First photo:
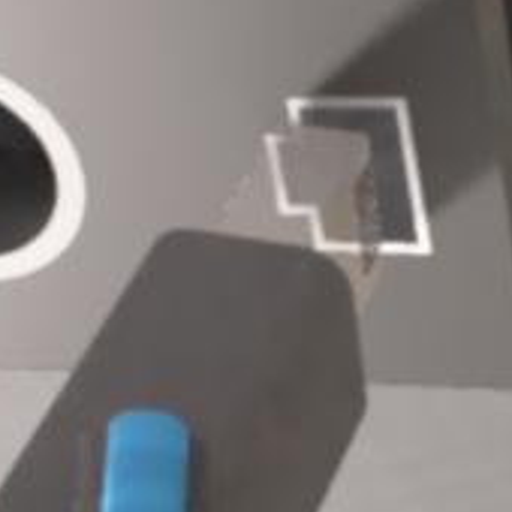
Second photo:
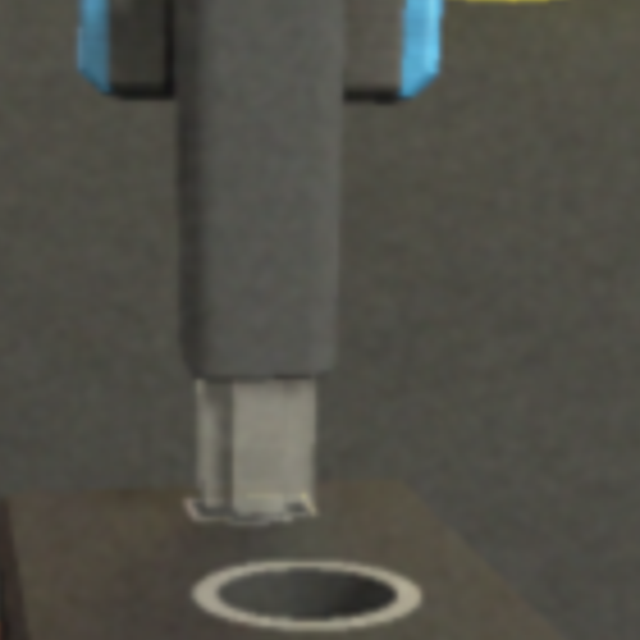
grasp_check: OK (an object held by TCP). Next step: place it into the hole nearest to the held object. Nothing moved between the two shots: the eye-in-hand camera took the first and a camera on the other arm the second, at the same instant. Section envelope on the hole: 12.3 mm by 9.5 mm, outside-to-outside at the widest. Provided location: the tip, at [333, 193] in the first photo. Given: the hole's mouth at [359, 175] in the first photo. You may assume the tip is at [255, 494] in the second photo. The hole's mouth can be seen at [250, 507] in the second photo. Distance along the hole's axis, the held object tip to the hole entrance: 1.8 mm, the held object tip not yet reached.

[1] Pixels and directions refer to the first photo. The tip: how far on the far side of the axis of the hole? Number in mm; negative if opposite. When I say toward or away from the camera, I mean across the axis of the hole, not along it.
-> 0.9
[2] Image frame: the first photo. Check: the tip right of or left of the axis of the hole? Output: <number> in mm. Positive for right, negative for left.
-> -1.4
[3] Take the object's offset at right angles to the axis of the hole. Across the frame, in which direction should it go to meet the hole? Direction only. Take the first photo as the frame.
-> right
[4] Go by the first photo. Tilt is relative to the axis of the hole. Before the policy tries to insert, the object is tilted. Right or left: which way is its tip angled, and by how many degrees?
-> Right, 7.9 degrees
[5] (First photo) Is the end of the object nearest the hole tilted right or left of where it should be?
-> right
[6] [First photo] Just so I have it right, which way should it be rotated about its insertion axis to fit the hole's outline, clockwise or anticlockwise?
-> Anticlockwise
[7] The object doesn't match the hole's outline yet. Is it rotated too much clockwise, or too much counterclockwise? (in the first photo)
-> It's rotated too much clockwise.
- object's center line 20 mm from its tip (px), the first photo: [235, 371]
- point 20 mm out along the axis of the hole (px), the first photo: [305, 361]
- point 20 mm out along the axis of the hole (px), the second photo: [251, 320]
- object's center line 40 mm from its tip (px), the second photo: [257, 106]
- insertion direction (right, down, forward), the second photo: [0.00, 0.92, 0.39]
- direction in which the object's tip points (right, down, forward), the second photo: [0.01, 0.86, 0.52]
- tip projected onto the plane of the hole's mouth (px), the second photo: [255, 510]
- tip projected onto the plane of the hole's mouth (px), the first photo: [338, 178]
